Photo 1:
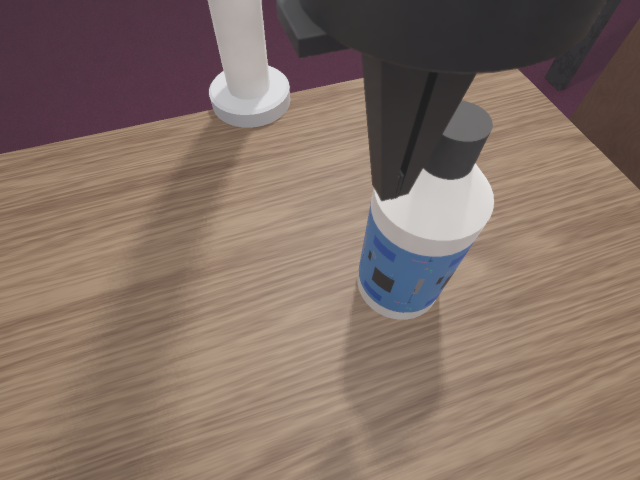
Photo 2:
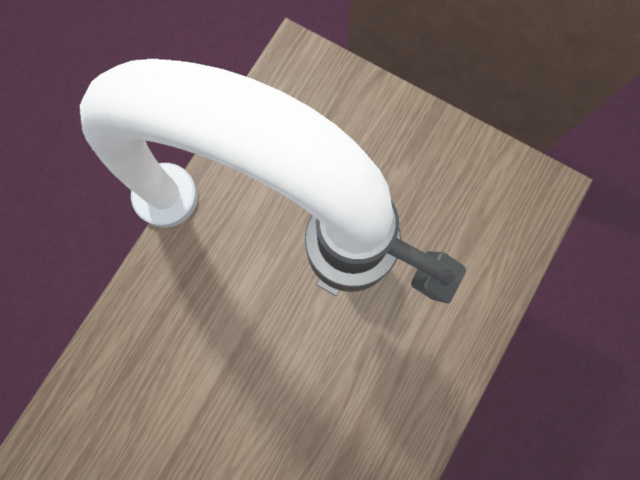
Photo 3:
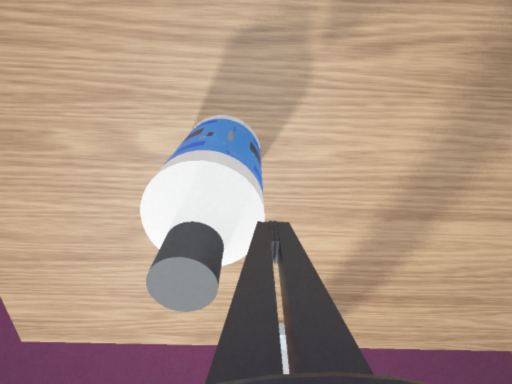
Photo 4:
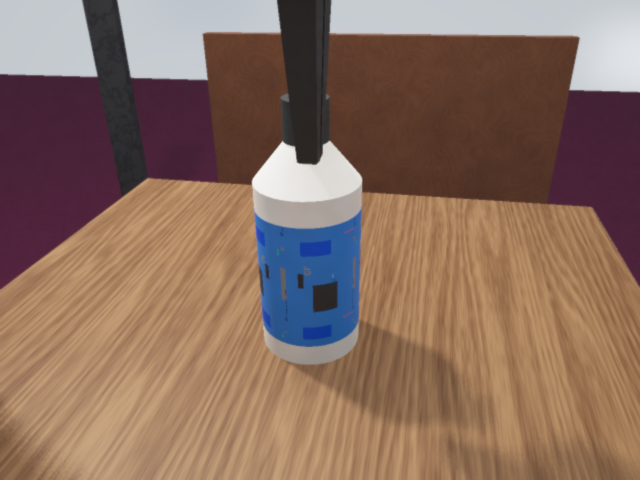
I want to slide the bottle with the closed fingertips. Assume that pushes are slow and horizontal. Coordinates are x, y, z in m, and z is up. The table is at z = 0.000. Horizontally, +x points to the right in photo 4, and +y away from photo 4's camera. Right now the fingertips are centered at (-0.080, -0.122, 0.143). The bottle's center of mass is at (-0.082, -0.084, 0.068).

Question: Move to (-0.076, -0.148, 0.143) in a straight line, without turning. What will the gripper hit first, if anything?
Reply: Nothing
